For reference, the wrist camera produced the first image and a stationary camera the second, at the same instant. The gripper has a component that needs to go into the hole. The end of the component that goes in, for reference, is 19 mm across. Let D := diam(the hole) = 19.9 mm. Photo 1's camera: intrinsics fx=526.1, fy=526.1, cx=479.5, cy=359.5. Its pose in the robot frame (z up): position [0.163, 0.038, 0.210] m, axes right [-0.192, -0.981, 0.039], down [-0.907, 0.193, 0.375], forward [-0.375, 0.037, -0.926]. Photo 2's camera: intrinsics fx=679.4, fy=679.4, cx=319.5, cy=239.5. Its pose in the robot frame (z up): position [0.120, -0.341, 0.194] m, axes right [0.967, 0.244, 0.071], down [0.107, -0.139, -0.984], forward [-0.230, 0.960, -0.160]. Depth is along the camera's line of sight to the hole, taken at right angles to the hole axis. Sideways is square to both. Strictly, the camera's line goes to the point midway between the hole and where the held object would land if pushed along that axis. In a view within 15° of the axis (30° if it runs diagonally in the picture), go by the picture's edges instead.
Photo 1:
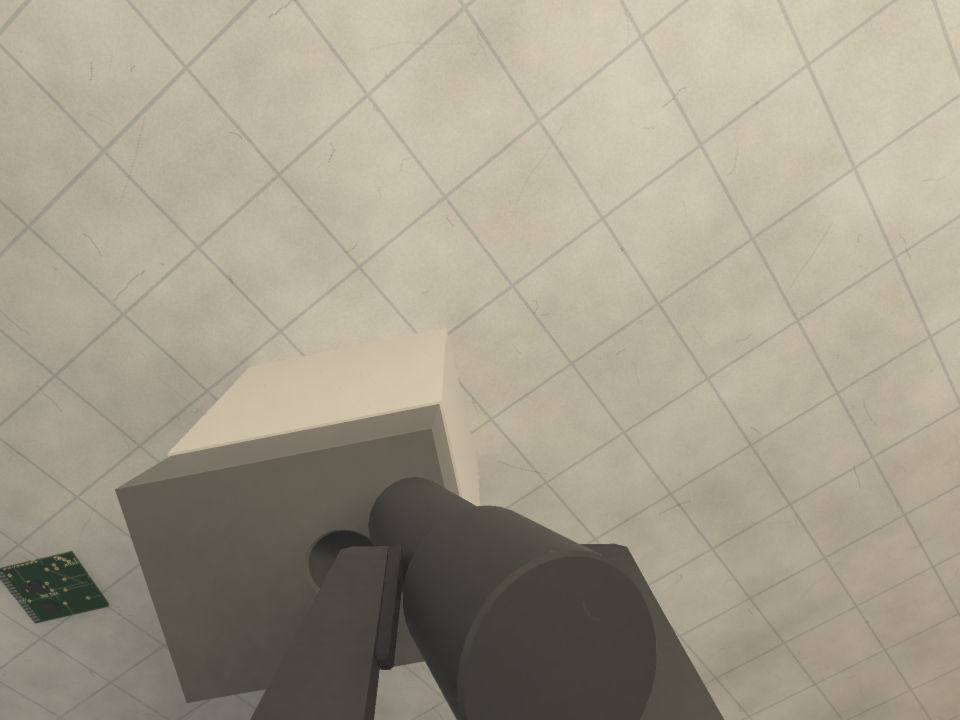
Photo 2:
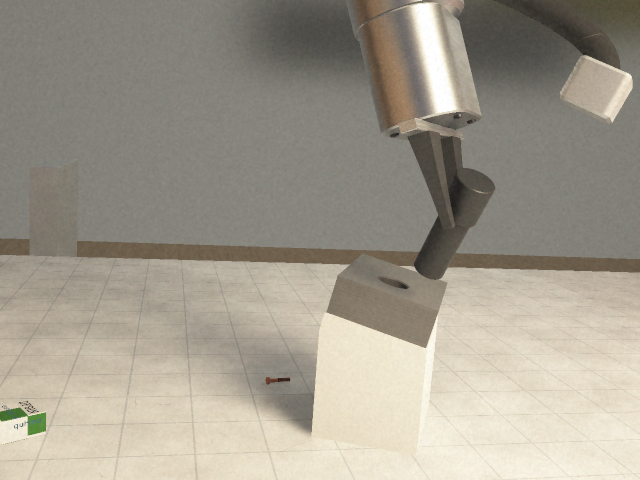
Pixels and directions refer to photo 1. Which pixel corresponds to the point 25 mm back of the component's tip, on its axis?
[446, 553]
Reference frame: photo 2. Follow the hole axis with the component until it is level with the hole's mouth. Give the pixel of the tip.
[417, 301]
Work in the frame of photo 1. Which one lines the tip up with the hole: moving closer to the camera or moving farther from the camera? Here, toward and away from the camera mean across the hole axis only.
Farther
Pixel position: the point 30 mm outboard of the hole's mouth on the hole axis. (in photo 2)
[407, 238]
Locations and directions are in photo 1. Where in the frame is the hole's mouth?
[344, 567]
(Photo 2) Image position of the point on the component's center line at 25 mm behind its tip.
[445, 237]
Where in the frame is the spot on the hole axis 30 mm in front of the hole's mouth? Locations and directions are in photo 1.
[308, 647]
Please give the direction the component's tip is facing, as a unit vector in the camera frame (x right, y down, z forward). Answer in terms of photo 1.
[-0.35, 0.06, 0.93]
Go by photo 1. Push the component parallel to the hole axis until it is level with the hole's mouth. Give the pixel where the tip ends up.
[423, 482]
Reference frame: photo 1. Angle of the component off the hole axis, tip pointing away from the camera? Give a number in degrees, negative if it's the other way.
20
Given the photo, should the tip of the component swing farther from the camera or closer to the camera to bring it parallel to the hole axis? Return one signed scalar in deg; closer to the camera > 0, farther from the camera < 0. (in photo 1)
20
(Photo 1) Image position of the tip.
[412, 521]
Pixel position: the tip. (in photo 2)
[428, 268]
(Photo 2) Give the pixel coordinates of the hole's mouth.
[393, 282]
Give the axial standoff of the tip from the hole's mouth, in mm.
21.2
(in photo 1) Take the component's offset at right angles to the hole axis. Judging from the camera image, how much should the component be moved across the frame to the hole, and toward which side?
11.1 mm toward the left
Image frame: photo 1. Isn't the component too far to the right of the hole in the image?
Yes
